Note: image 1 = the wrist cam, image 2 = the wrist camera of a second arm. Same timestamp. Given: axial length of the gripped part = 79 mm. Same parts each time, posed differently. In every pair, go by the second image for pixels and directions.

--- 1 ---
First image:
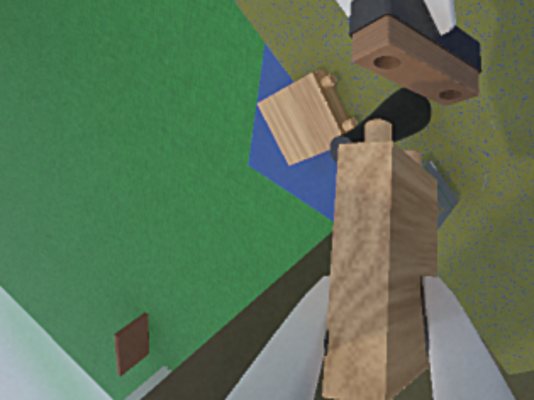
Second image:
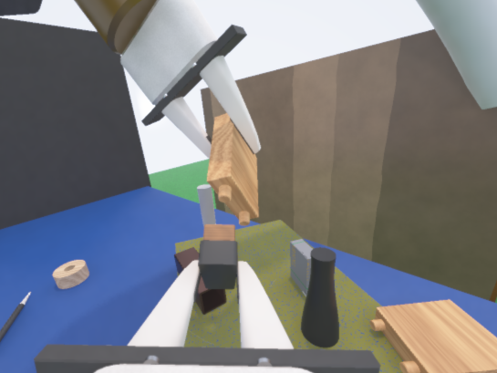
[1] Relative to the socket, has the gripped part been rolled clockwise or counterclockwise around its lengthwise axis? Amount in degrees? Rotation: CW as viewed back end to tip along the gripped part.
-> 25° clockwise
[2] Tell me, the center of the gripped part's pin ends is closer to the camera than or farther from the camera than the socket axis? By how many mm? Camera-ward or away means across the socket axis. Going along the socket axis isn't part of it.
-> 3.2 mm closer
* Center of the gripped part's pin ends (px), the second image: (235, 212)
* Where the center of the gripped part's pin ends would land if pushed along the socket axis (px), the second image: (235, 241)

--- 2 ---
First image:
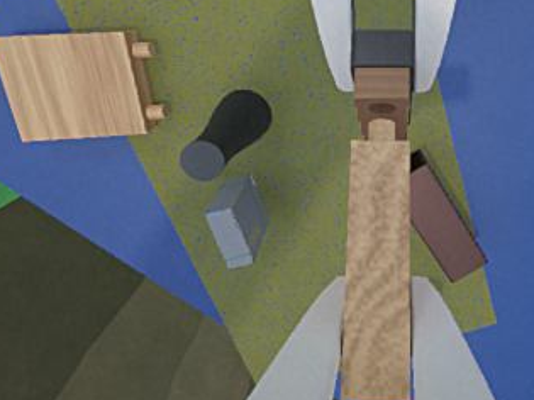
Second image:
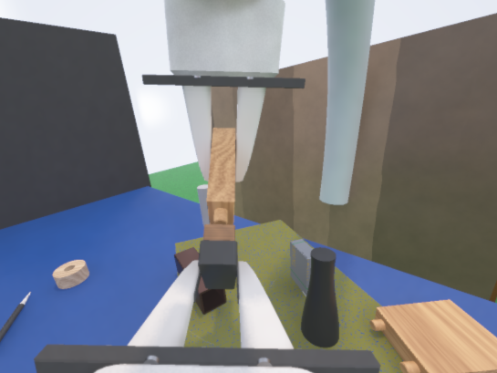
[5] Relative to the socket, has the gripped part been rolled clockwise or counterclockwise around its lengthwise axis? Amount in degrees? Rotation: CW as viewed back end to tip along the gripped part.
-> 0°
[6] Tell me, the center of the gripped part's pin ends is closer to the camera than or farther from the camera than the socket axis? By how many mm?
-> 0.0 mm
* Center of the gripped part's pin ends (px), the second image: (220, 235)
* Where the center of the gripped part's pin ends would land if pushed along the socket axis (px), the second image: (220, 242)

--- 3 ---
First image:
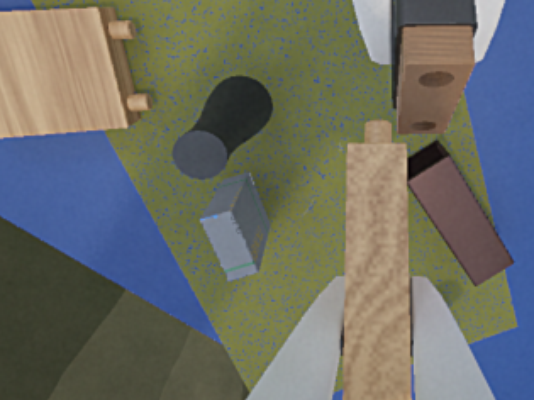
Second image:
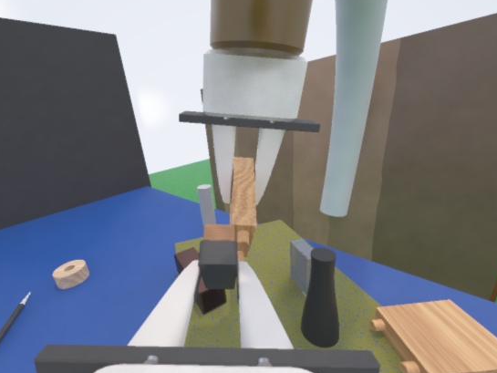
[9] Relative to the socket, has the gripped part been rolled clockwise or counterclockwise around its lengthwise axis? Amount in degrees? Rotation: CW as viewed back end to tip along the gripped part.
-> 2° counterclockwise
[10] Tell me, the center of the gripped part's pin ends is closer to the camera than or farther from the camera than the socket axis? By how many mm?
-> 26.6 mm farther
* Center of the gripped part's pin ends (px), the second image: (240, 254)
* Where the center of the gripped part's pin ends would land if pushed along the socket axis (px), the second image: (240, 256)
